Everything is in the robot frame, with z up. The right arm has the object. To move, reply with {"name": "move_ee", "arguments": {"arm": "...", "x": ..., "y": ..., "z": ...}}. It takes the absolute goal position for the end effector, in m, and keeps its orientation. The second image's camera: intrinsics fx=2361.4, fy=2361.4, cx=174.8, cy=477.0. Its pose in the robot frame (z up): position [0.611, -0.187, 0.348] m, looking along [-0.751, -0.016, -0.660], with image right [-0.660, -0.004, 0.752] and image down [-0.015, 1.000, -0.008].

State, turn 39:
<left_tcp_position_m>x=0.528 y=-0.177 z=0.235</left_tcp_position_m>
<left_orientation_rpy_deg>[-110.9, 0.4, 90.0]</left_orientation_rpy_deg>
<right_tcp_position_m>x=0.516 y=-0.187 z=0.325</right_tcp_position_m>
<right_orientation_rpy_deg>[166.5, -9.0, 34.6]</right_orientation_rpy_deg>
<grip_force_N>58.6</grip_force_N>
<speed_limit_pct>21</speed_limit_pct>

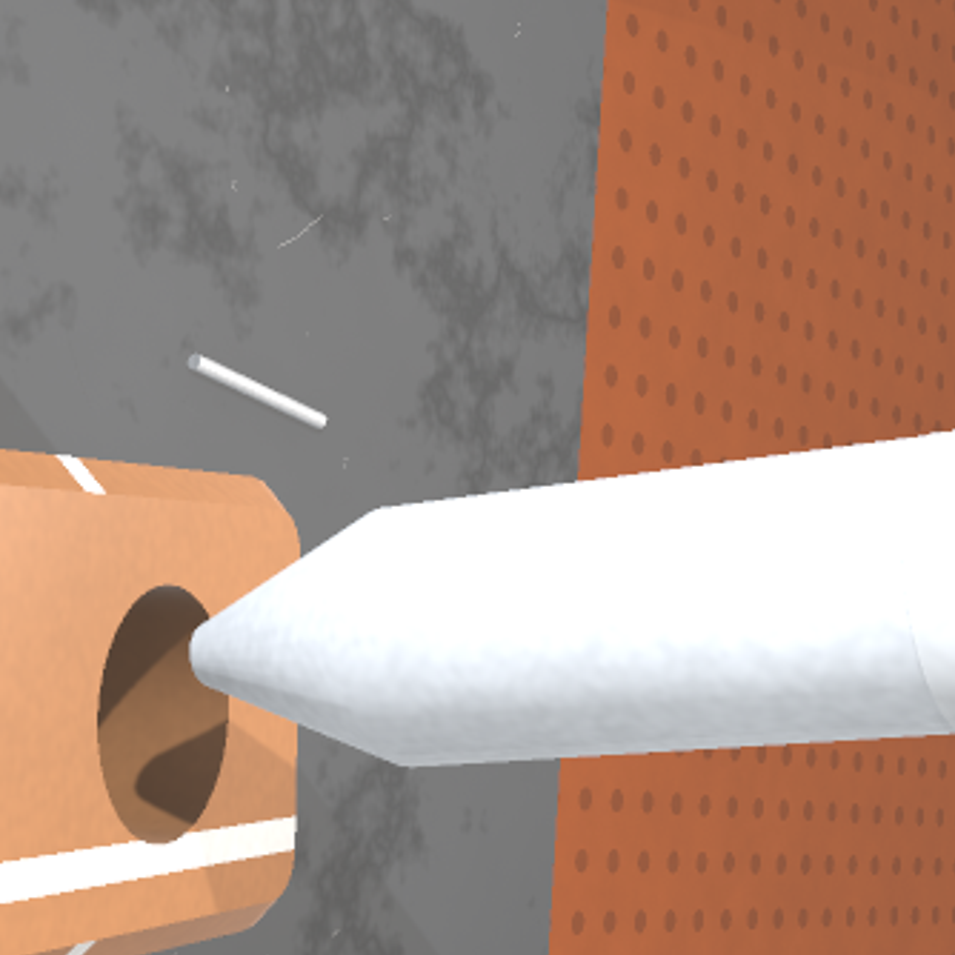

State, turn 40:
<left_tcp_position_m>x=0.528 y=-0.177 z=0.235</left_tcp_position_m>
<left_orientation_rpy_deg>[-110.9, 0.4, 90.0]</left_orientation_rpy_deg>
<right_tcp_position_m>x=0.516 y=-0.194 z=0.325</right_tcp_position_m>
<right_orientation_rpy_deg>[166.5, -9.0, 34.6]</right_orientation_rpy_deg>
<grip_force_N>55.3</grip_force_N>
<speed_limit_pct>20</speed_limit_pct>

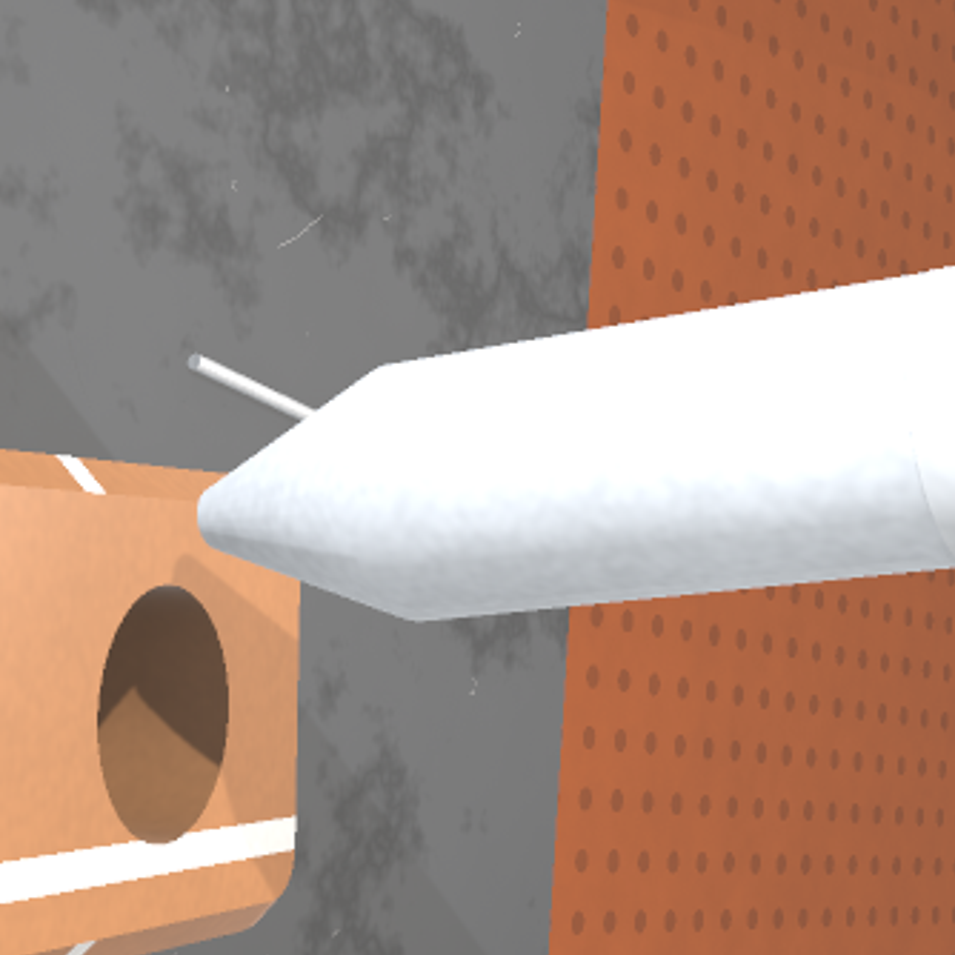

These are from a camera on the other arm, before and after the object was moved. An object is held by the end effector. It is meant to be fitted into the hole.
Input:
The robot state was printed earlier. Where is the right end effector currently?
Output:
x=0.516 y=-0.194 z=0.325

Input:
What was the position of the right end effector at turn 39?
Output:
x=0.516 y=-0.187 z=0.325
